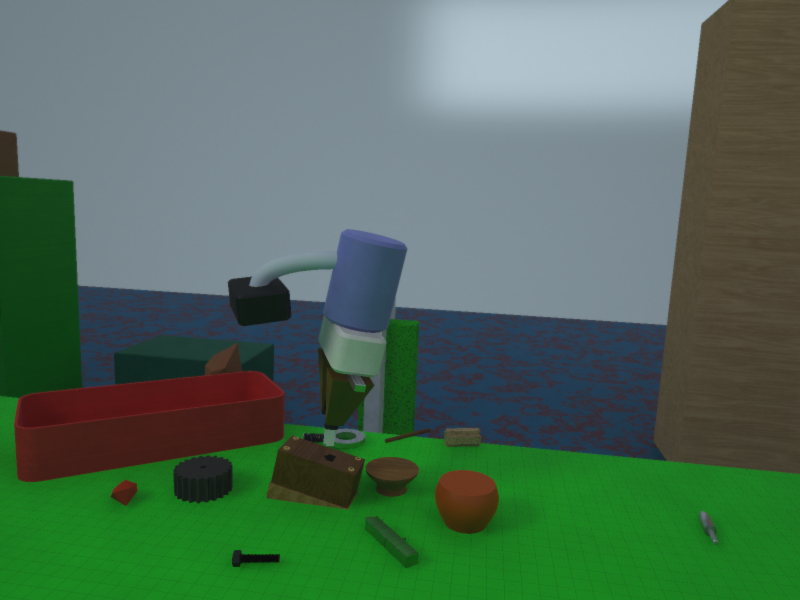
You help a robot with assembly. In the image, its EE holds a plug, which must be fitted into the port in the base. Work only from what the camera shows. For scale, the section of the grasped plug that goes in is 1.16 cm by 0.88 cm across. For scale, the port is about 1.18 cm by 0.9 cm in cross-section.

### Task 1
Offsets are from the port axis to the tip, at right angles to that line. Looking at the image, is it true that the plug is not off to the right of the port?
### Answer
Yes
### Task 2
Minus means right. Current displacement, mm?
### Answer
4 mm
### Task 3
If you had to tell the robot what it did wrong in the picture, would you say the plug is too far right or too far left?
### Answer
I'd say it's too far left.
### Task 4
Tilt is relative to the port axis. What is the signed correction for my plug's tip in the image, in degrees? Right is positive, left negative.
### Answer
-8°
